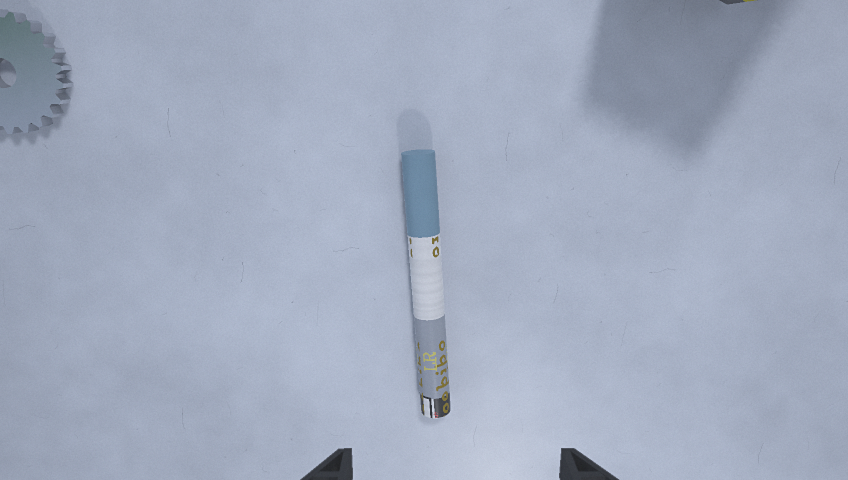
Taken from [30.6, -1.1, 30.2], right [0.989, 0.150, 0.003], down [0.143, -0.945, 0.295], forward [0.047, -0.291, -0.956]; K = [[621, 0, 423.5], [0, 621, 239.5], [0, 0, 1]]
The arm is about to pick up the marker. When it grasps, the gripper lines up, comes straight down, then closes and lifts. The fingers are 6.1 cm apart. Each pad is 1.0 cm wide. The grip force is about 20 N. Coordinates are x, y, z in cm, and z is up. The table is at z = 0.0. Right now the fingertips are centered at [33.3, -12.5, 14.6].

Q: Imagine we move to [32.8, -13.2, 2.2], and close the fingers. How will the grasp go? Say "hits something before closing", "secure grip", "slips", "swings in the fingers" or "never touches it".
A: never touches it

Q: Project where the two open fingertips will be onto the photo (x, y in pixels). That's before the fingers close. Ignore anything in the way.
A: [368, 310] and [492, 310]

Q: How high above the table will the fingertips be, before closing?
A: 2.2 cm

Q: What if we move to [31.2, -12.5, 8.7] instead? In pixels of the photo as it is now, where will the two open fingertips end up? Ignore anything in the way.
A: [312, 356] and [471, 356]

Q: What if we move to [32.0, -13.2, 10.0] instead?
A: [329, 393] and [494, 393]

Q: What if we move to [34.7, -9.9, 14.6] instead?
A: [410, 393] and [626, 392]

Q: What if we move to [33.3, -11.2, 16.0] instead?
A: [352, 456] and [580, 456]

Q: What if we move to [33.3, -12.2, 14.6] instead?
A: [353, 453] and [562, 453]

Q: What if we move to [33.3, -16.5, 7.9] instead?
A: [358, 441] and [504, 441]
